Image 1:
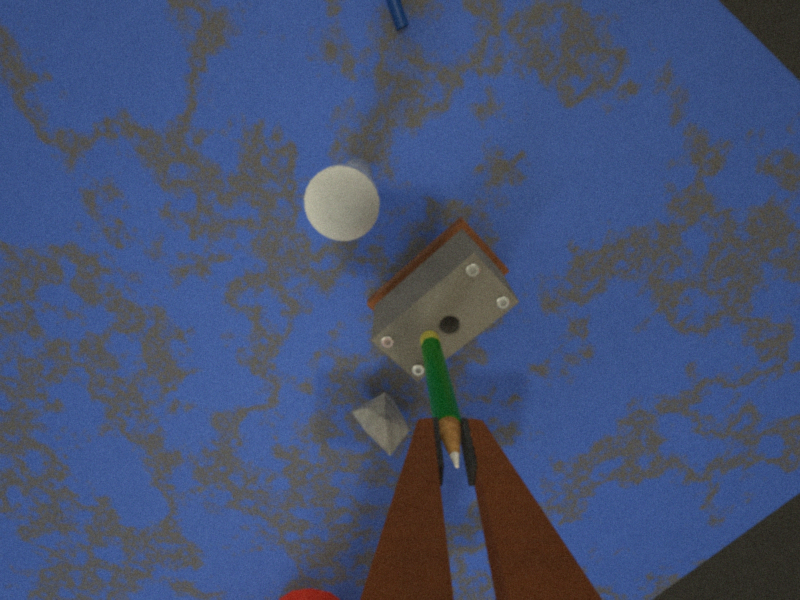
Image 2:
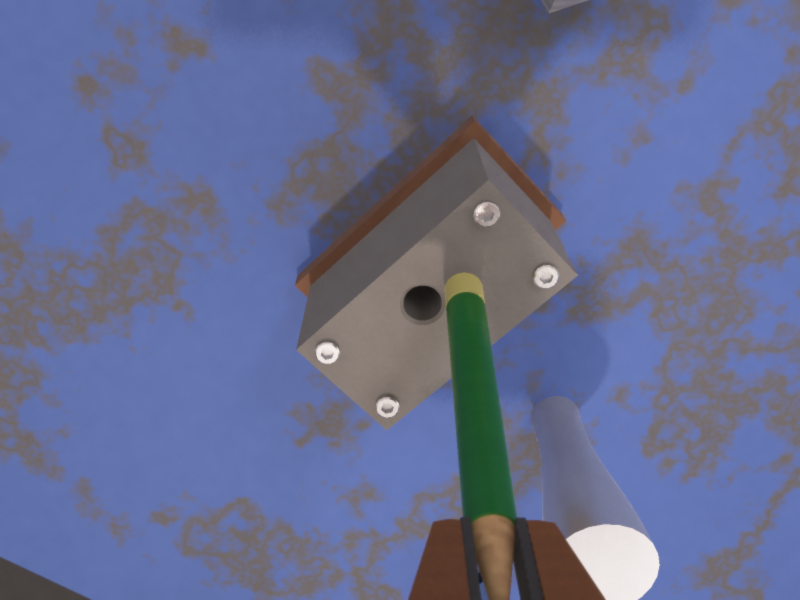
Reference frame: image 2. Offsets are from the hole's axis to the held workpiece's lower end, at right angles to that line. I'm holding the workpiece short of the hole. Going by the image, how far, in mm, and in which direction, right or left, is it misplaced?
10.1 mm, right
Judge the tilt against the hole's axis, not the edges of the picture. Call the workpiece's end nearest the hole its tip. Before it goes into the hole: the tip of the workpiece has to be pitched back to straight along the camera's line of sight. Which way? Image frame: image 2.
Away from the lens
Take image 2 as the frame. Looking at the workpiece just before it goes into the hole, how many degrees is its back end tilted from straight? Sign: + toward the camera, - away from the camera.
-8°
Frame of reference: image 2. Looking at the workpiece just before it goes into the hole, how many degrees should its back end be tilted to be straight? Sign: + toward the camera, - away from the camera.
+8°
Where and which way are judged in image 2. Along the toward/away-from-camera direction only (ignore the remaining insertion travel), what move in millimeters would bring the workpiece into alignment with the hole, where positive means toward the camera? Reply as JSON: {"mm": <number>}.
{"mm": -4.2}
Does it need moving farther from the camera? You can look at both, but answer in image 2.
Yes.
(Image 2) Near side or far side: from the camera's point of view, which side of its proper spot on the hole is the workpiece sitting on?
Near side
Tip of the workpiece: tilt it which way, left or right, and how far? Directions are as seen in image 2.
2° to the left
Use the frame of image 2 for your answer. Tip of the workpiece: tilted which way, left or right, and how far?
2° to the right
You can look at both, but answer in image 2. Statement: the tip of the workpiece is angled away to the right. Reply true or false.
true
